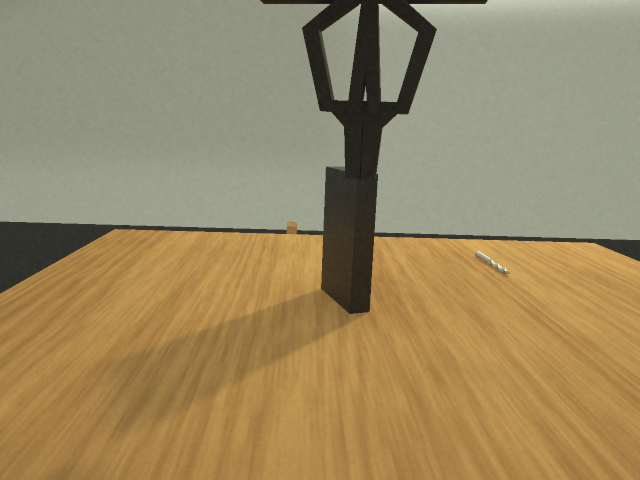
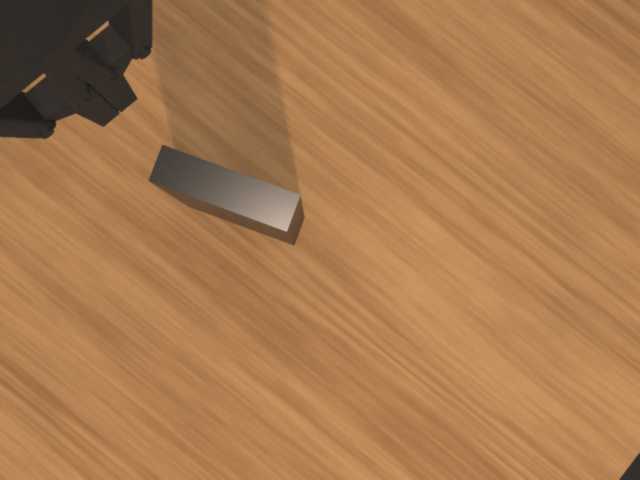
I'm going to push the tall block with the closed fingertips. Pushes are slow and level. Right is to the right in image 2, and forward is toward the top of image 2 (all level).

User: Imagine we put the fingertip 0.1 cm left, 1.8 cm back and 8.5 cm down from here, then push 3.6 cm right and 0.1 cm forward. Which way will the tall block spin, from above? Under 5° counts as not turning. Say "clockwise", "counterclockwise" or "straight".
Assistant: clockwise
